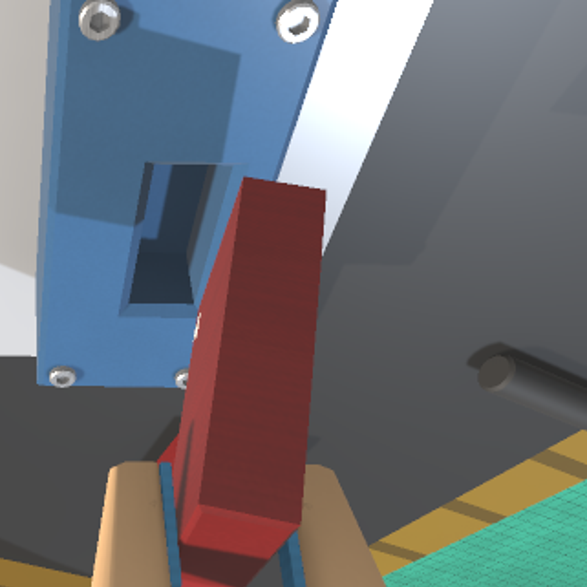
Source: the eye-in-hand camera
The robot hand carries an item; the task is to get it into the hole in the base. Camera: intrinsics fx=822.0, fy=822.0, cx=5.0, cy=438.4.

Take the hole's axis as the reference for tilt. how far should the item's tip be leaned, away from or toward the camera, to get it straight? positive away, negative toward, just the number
+3°
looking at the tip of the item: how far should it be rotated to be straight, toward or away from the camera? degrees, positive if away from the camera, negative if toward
+3°
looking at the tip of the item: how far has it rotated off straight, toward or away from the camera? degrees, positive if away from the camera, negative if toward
-3°
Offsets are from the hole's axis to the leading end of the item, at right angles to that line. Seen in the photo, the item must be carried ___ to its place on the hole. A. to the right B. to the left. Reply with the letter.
B
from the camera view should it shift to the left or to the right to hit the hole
to the left
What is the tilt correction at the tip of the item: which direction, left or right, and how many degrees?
Left, 14°
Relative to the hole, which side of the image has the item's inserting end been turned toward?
Right
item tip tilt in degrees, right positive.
14
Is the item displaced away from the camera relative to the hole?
No
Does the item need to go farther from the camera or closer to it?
Farther from the camera, by 11.9 mm.
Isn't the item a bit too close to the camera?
Yes
